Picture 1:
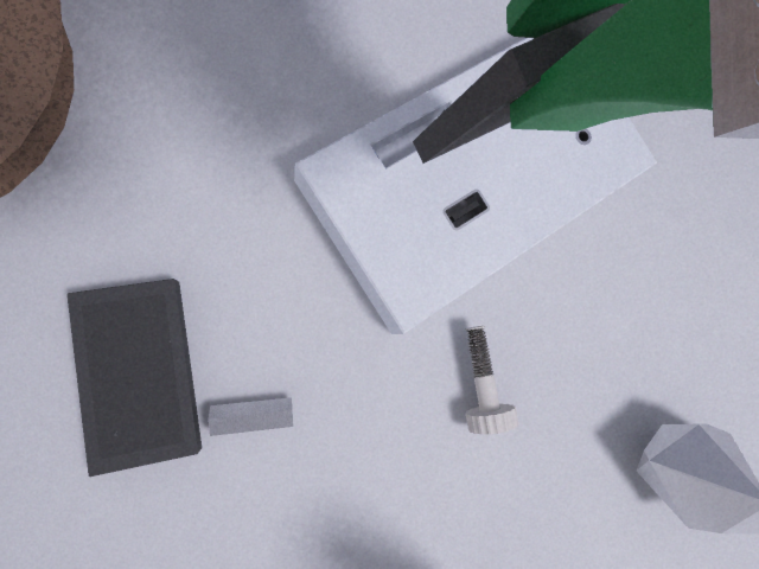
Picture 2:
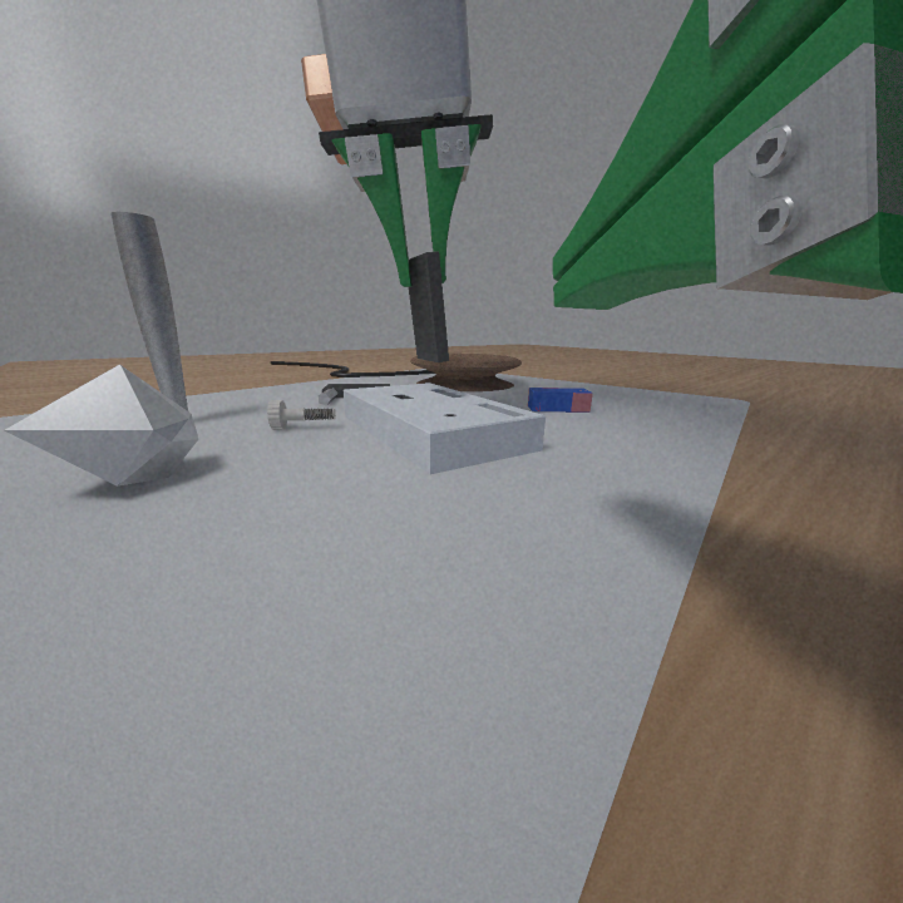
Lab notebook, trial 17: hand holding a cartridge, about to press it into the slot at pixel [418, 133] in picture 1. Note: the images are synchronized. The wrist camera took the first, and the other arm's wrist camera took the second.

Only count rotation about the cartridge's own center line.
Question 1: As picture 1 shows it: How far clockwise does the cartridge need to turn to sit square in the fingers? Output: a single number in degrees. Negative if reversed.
+25

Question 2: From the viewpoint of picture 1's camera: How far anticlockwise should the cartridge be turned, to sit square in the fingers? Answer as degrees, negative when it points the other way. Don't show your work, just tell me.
-25

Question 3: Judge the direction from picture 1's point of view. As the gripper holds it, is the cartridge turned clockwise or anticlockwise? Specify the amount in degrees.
25° anticlockwise
